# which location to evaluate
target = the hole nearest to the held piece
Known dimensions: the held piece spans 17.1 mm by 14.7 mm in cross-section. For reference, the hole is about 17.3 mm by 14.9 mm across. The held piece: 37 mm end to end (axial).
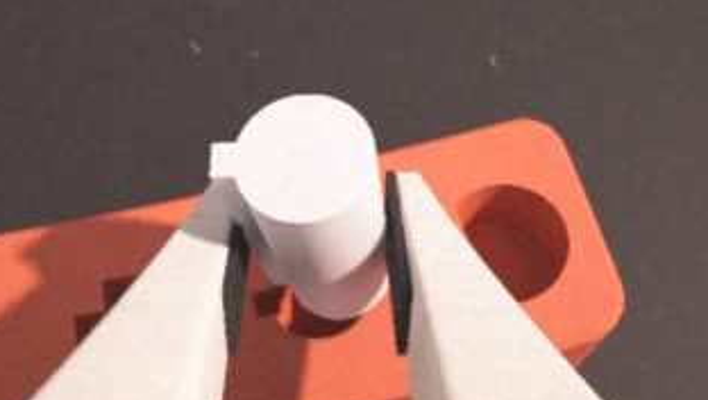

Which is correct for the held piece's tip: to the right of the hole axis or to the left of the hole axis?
Right
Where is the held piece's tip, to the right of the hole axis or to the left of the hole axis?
Right
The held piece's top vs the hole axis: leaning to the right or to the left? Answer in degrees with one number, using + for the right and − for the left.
-2
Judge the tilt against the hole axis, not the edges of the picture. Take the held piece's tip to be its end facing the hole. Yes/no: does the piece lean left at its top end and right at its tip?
yes
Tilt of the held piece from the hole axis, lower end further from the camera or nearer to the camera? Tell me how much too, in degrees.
Further, 1°
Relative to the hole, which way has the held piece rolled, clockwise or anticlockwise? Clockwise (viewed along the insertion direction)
Clockwise
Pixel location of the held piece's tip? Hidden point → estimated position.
(339, 270)
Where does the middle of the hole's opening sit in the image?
(317, 290)
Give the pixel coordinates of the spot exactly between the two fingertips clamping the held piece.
(318, 200)
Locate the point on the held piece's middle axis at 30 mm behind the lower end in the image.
(312, 184)
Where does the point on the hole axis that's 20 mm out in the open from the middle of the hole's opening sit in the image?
(302, 242)
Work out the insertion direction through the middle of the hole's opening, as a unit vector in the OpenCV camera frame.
[0.10, 0.61, 0.78]
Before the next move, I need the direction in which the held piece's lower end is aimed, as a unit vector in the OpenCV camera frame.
[0.13, 0.60, 0.79]
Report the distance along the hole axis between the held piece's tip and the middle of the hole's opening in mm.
6.3 mm
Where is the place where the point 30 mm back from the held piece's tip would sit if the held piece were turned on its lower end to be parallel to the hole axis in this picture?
(320, 178)
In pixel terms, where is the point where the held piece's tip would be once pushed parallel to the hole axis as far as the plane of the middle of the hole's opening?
(342, 284)
